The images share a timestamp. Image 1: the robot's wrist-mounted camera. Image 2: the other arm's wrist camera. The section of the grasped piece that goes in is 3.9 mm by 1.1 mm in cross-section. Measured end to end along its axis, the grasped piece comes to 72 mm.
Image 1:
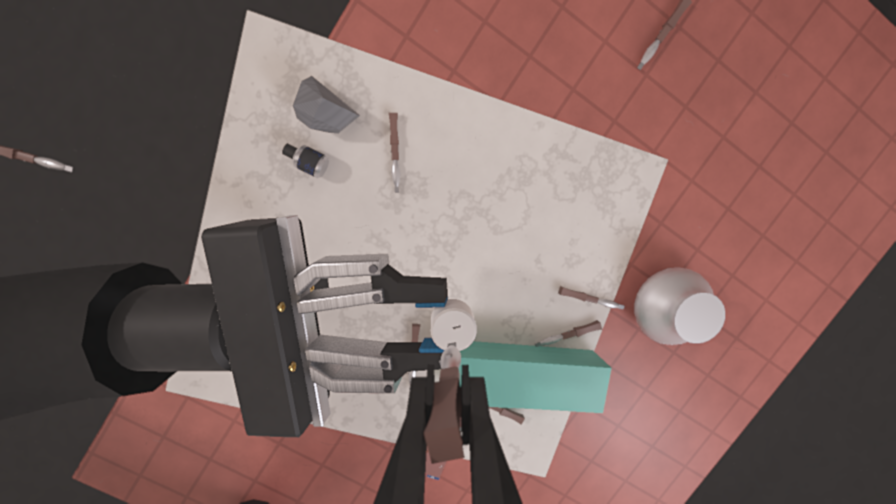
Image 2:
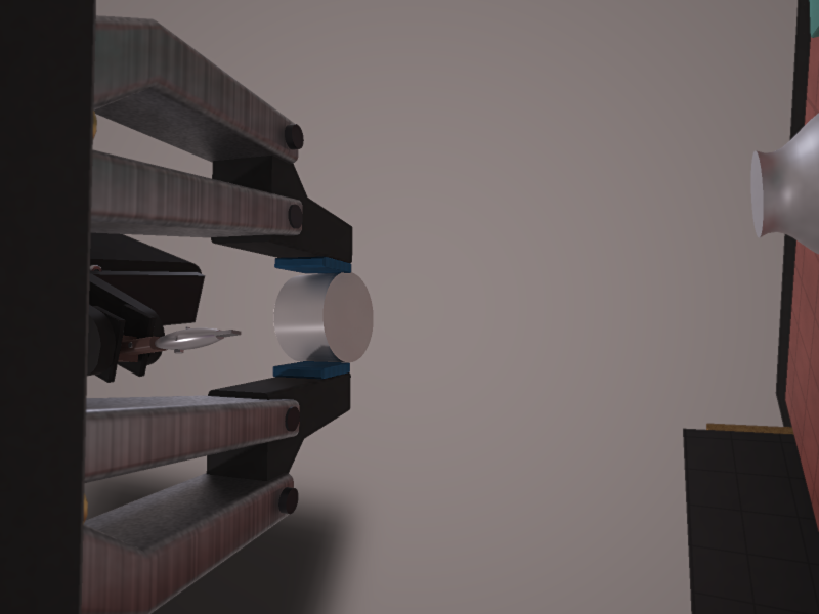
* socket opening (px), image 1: (456, 327)
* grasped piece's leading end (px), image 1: (452, 343)
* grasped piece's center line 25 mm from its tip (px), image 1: (450, 366)
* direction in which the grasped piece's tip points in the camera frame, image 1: [0.04, -0.09, 1.00]
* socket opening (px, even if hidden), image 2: (304, 325)
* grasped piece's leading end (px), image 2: (236, 332)
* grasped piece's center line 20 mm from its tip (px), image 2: (184, 339)
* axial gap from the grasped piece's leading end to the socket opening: 21.7 mm
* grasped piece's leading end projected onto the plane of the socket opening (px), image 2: (296, 330)
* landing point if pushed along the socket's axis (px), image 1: (450, 325)
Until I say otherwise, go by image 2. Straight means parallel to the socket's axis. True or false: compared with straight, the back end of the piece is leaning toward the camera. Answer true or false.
true
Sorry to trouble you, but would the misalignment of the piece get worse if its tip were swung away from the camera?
Yes
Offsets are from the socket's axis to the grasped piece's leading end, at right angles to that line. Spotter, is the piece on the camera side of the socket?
Yes
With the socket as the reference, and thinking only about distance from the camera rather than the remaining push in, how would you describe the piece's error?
Closer to the camera than the target
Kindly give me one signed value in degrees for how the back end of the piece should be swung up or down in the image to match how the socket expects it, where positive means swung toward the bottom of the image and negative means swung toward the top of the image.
-5.8°
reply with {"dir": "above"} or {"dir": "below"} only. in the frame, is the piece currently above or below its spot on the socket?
{"dir": "below"}
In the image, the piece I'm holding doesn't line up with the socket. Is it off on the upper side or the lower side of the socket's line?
lower
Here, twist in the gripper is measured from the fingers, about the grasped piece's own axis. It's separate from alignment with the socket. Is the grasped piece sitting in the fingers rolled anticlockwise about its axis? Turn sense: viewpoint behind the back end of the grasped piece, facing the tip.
yes
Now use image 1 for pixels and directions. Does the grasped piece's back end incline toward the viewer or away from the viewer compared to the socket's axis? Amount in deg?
6.0° toward
